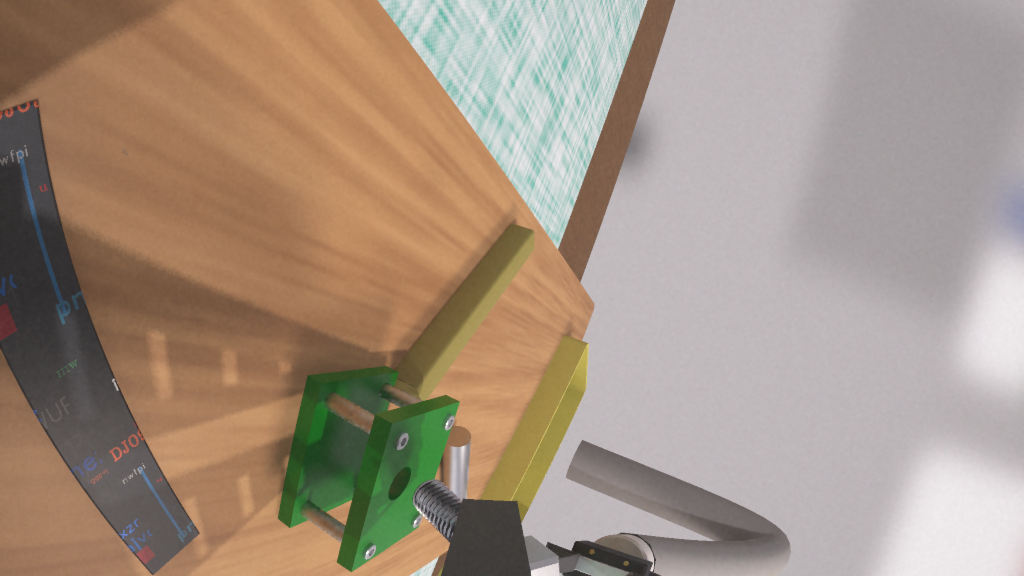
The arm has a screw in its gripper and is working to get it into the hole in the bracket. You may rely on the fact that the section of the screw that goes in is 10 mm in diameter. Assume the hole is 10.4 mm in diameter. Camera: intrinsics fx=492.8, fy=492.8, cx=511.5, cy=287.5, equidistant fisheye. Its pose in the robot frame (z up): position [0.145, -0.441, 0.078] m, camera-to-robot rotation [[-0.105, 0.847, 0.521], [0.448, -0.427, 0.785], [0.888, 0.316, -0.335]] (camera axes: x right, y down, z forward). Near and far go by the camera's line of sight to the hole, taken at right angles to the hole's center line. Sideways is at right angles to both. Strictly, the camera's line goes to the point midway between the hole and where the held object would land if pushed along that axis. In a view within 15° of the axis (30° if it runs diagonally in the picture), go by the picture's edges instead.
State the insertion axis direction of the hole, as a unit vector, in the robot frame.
[0.00, 0.00, -1.00]
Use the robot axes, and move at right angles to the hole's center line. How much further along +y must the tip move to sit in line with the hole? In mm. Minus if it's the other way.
-1.0
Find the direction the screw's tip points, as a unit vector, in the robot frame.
[0.28, 0.39, -0.87]
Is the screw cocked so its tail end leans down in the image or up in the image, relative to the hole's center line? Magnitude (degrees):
Down, 12°
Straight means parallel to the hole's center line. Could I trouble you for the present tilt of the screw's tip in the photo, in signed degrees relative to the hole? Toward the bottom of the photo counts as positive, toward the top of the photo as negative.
-12°
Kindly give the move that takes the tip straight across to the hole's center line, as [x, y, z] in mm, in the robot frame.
[0.7, -1.0, 0.0]
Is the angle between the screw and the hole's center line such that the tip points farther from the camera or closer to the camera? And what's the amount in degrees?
Farther, 27°
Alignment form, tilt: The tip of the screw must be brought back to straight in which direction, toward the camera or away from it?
The tip must be brought back 27° toward the camera.
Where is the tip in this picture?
(428, 494)
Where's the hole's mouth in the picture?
(399, 483)
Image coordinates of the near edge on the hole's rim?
(393, 479)
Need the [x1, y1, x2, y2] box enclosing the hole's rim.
[388, 466, 411, 500]
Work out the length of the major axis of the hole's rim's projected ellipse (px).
38 px
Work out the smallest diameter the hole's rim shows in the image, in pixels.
15 px
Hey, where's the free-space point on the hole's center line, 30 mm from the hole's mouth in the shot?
(499, 536)
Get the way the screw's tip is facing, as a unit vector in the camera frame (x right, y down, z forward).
[-0.63, -0.20, 0.75]
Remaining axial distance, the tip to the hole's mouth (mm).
8.3 mm
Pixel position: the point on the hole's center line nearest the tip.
(426, 498)
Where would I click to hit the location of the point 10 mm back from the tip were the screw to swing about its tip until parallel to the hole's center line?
(461, 511)
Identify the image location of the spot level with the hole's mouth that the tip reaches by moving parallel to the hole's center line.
(401, 479)
